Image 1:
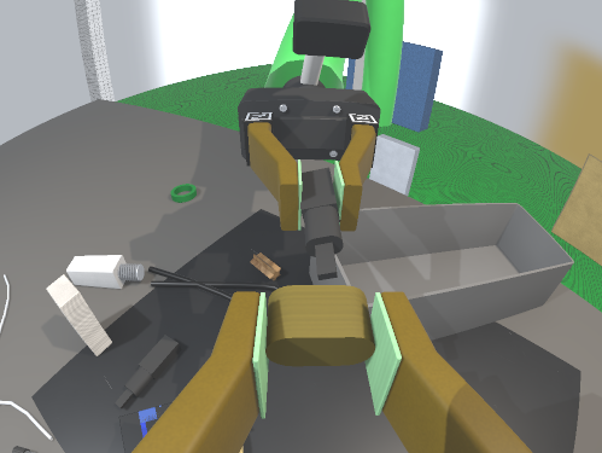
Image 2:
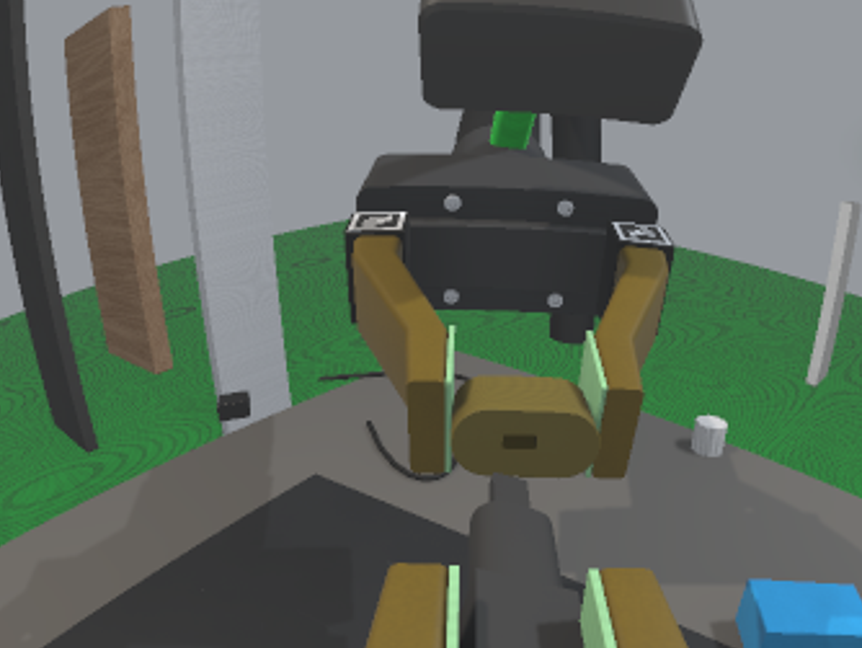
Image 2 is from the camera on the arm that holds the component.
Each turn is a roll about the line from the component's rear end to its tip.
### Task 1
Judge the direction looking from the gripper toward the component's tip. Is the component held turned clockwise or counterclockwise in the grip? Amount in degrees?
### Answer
14° clockwise
